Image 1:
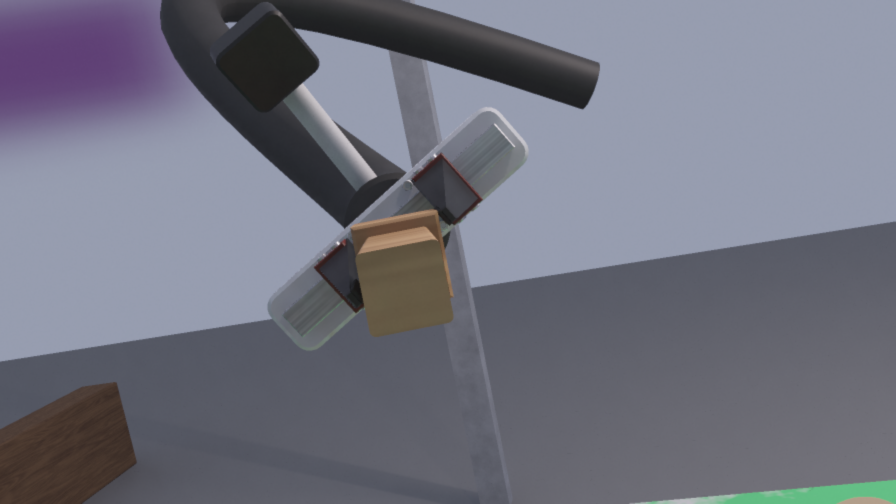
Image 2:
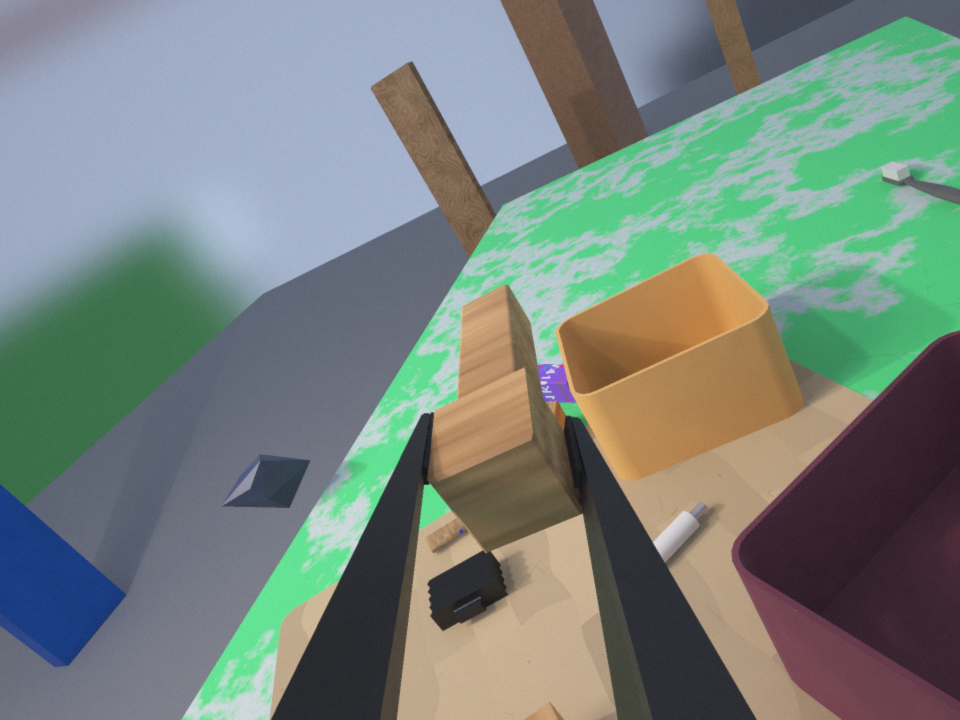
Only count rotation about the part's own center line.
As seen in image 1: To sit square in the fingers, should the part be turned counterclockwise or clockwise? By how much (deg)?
Counterclockwise, 31 deg
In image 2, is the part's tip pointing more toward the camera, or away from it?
Away
